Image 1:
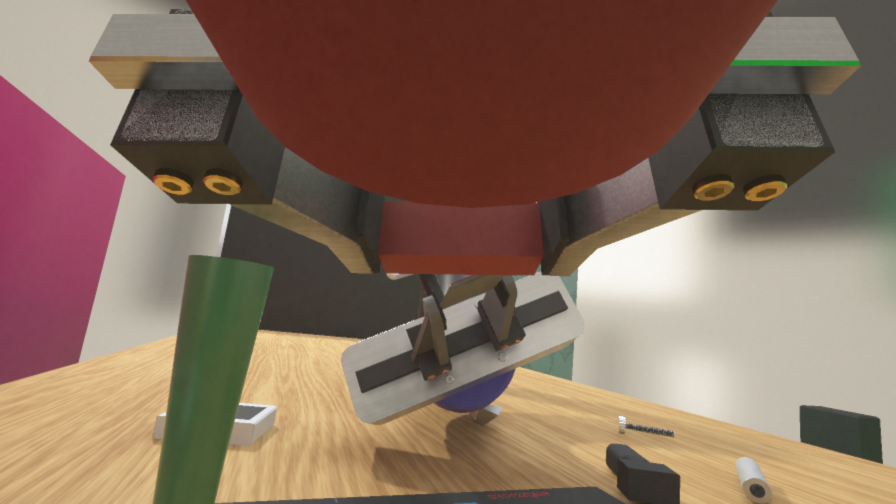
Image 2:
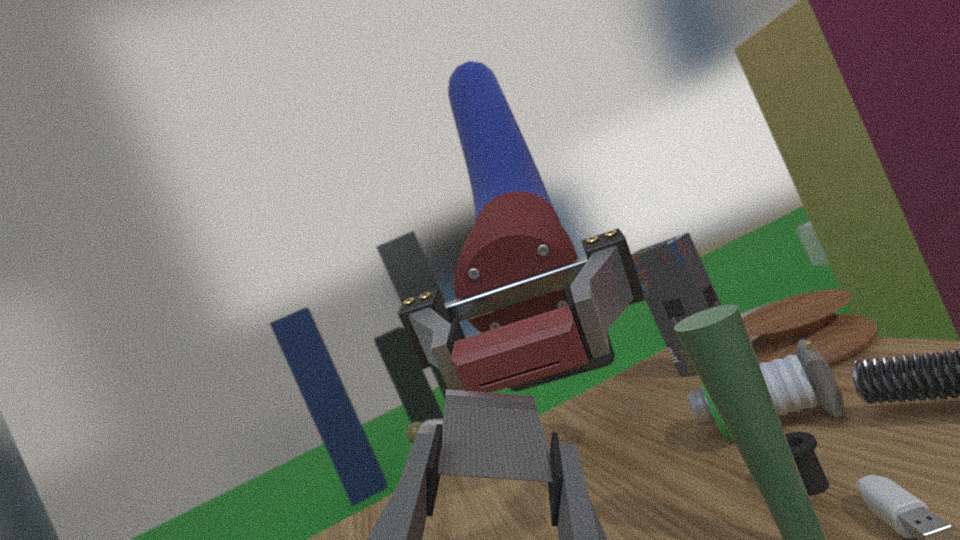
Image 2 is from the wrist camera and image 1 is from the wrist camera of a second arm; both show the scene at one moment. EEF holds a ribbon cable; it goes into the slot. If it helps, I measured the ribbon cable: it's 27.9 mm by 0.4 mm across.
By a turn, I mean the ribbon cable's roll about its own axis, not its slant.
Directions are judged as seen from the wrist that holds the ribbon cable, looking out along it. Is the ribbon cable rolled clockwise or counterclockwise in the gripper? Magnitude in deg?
clockwise, 3°
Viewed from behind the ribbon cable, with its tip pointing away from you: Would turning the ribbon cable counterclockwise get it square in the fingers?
yes
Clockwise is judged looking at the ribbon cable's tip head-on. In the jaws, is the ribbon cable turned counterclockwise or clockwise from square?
counterclockwise
